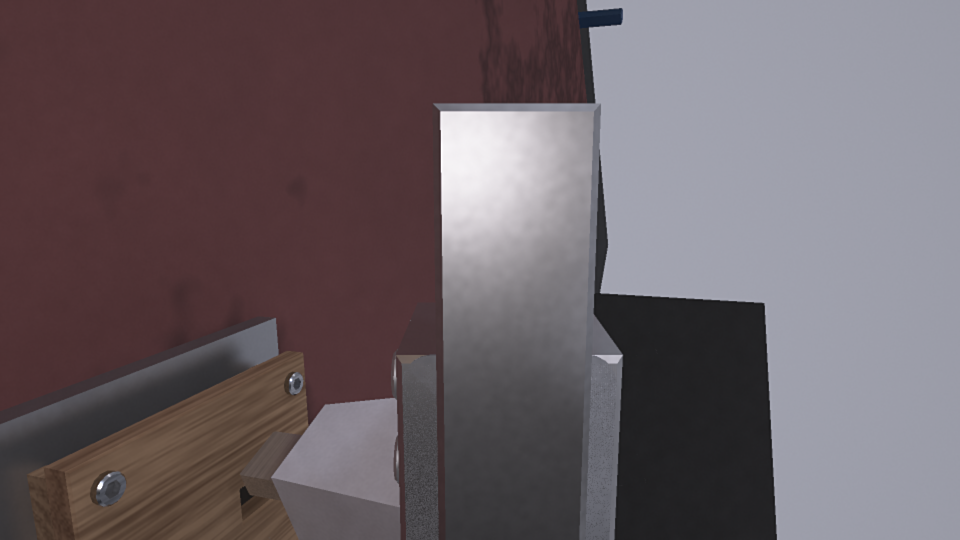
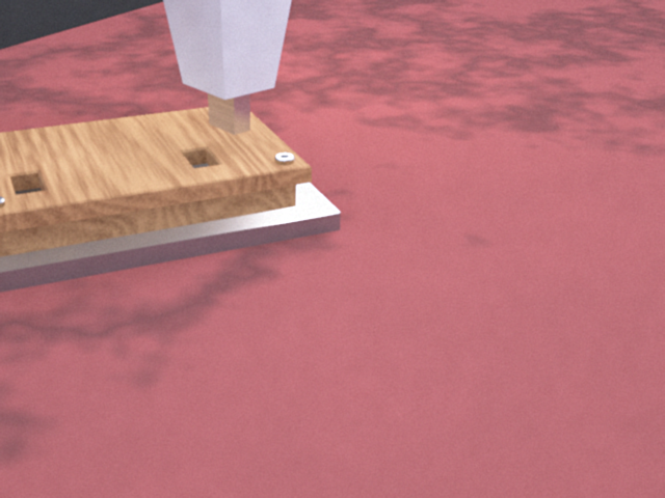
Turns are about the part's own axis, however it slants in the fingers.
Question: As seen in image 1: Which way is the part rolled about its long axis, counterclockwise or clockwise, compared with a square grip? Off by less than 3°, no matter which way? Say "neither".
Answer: Counterclockwise

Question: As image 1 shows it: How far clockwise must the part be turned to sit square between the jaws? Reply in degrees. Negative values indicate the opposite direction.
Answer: +20.1
